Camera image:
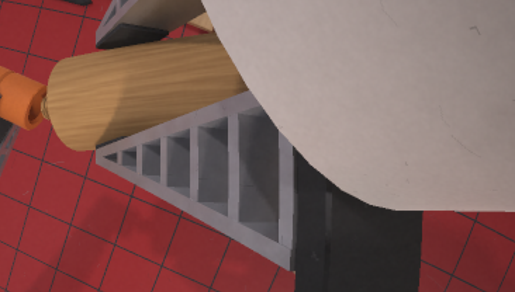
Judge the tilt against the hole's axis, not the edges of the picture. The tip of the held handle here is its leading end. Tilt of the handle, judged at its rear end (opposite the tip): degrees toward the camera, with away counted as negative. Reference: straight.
19°
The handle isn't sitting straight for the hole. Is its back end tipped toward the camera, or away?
Toward
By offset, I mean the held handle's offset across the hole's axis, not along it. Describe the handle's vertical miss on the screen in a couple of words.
Too far up
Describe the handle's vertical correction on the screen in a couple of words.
Move it down
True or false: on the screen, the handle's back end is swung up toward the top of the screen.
True
